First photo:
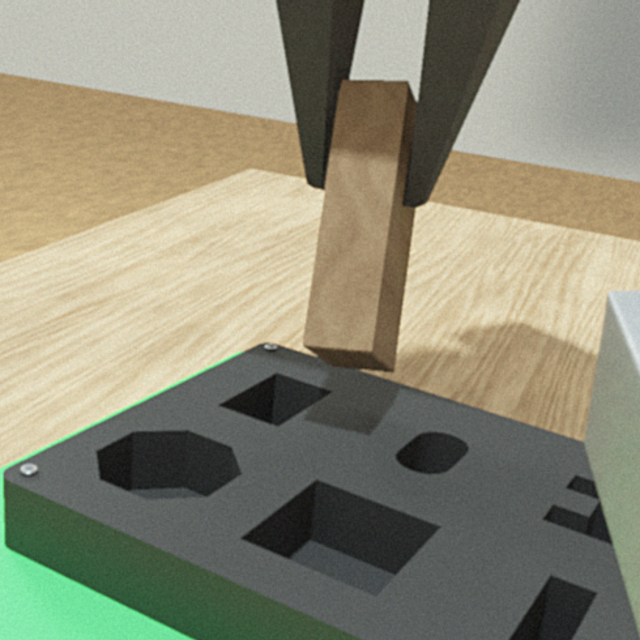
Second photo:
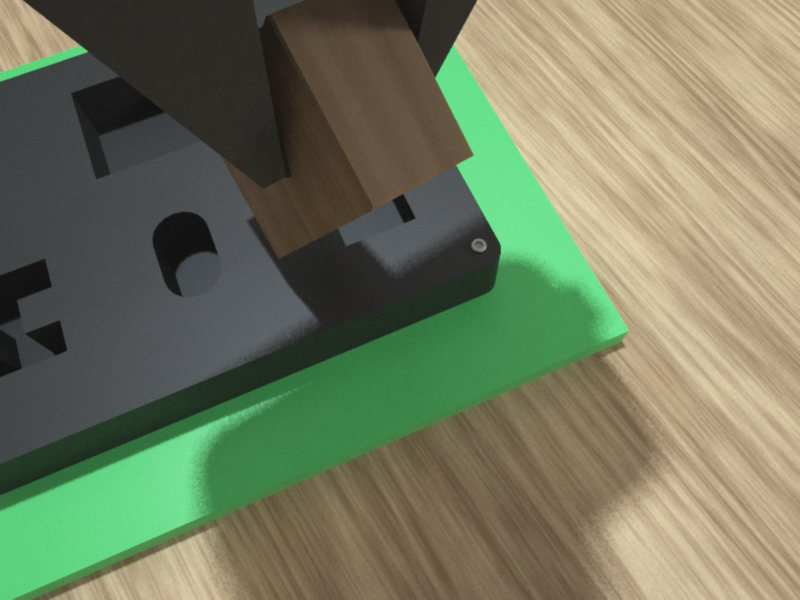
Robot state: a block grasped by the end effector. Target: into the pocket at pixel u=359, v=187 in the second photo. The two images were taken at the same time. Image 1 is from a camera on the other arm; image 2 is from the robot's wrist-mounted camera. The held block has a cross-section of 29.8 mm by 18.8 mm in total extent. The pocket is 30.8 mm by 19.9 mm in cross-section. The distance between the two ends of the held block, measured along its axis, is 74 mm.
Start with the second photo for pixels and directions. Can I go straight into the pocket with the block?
Not yet. Tilt the block's tail end 16° to the left and 27° further from the camera, pivoting on its tip. Turn it 10° clockwise, as seen from its tail end. Shift the block 19.3 mm to the right and 5.9 mm further from the camera. Then slide it straight in.
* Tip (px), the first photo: (350, 360)
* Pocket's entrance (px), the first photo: (277, 398)
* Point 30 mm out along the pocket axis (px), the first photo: (286, 299)
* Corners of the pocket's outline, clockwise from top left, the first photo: (217, 405), (276, 372), (333, 391), (277, 427)
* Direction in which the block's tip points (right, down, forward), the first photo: [-0.14, 0.98, -0.14]
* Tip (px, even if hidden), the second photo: (281, 187)
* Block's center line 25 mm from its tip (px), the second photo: (303, 164)
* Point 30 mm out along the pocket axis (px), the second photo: (346, 114)
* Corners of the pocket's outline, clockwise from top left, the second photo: (305, 156), (371, 132), (416, 218), (346, 246)
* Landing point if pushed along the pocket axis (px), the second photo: (294, 222)
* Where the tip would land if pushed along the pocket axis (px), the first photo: (342, 415)
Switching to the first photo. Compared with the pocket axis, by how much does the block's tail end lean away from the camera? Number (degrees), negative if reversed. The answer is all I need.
31
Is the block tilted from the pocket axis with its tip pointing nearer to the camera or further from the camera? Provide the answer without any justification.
Nearer
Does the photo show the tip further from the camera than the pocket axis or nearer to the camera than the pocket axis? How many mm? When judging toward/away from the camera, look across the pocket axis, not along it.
6.6 mm nearer
